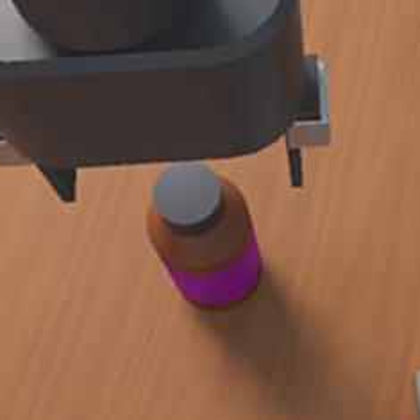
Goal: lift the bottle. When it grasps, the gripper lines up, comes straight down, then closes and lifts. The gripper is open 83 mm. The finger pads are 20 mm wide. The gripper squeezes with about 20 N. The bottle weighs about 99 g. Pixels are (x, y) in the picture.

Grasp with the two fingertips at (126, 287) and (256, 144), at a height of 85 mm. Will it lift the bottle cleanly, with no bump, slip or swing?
Yes
